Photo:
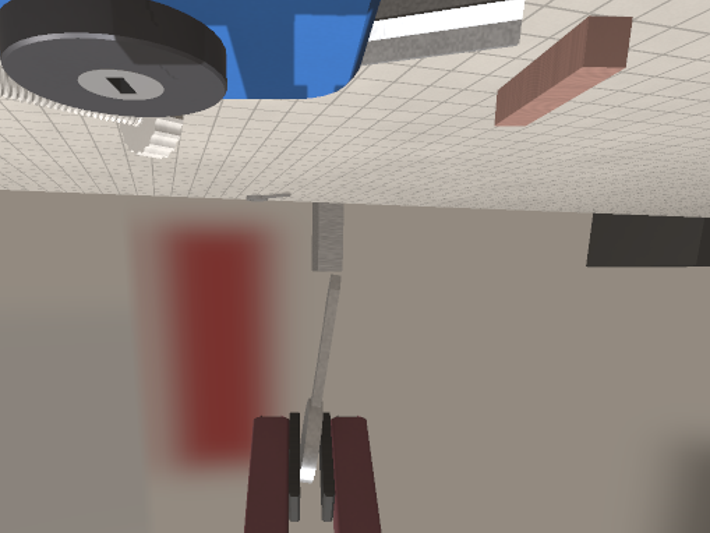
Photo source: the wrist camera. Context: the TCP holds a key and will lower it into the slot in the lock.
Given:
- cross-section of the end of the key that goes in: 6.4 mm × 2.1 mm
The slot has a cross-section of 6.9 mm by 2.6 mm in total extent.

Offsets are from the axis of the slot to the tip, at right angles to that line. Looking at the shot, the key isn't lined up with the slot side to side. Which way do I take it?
Left
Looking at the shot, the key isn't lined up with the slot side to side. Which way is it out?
Right
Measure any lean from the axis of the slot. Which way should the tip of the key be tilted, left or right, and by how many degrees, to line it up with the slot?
Left, 8 degrees
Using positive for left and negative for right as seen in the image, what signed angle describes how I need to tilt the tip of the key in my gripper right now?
8°
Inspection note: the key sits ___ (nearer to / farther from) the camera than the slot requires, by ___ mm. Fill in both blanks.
Farther from, 19 mm
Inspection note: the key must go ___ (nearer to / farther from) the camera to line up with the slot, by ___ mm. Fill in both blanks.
Nearer to, 19 mm
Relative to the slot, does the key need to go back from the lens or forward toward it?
Forward toward the lens, 19 mm.
